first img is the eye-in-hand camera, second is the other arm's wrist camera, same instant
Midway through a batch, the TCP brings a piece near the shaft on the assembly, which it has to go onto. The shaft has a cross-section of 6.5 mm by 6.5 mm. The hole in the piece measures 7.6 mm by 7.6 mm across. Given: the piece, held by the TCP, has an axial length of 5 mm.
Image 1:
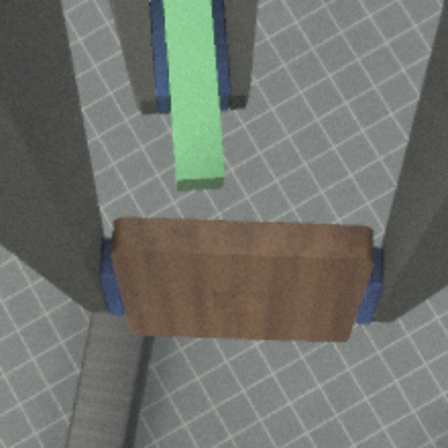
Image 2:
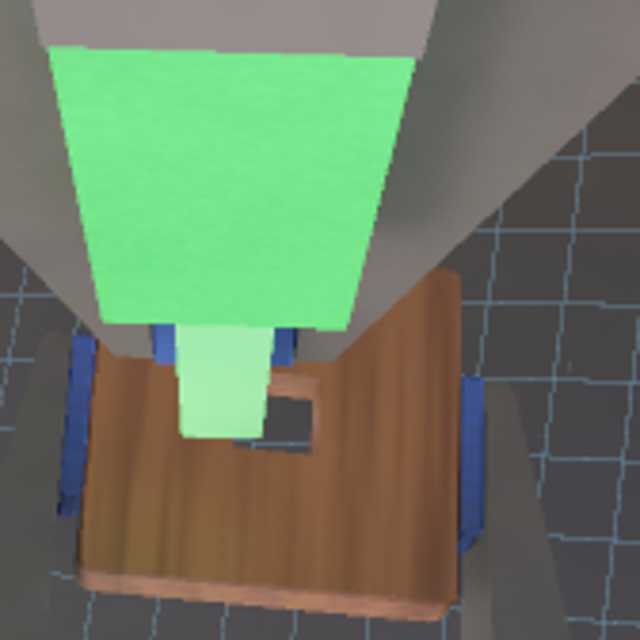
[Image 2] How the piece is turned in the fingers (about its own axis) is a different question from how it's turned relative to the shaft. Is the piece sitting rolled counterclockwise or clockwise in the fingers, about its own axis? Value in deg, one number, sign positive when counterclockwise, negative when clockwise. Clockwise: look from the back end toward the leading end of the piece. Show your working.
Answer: Across its leading end, its midline runs from x=91, y=392 to x=461, y=430
Square in the fingers, that would run from x=91, y=392 to x=461, y=430
So it's rolled about 0°
Answer: 0

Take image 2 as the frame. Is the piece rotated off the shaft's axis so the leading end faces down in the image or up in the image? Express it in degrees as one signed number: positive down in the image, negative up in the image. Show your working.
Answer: Leading end at x=278, y=411
10 mm back along its center line: x=260, y=455
If it were straight, that would be at x=274, y=434
The difference has a component of 21.6 px down in the image
At about 10.55 px/mm, that's 21.6 / 10.55 = 2.0 mm
Its back end leans asin(2.0 / 10) = 12° that way, so its leading end points up in the image
Answer: -12

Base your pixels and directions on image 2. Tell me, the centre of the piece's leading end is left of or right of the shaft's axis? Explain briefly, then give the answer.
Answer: Leading end at x=278, y=411, shaft at x=222, y=399
Gap along the axis ≈ 12.1 mm
Pushed straight on, it lands at x=282, y=380
Its miss has a component of 60.0 px right
Scale that way ≈ 12.11 px/mm
Offset = 60.0 / 12.11 = 5.0 mm
Answer: right

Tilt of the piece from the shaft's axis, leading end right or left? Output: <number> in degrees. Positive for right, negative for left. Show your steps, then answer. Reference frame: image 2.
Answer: Leading end at x=278, y=411
10 mm back along its center line: x=260, y=455
If it were straight, that would be at x=274, y=434
The difference has a component of 13.7 px left
At about 10.76 px/mm, that's 13.7 / 10.76 = 1.3 mm
Its back end leans asin(1.3 / 10) = 7° that way, so its leading end points right
Answer: 7

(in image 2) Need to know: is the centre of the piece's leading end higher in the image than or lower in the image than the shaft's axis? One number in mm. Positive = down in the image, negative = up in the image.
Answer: -1.6

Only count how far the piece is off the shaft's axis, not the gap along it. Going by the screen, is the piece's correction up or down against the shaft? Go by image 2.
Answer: The correction is down on the screen.

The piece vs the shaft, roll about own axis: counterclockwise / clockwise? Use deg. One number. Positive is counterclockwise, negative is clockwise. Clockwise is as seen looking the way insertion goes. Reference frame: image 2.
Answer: 2

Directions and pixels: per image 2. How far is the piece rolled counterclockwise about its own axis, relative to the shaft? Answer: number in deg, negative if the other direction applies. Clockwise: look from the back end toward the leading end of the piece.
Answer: 2
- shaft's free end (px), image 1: x=200, y=184
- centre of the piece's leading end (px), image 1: x=242, y=269
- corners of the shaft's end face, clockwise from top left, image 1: x=177, y=180, x=224, y=177, x=222, y=188, x=177, y=191
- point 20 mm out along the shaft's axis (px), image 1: x=211, y=326
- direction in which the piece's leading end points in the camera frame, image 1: [0.03, -0.95, 0.31]
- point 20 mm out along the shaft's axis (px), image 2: x=221, y=446
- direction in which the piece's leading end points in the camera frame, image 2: [0.14, -0.39, -0.91]
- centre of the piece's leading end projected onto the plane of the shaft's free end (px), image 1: x=235, y=185
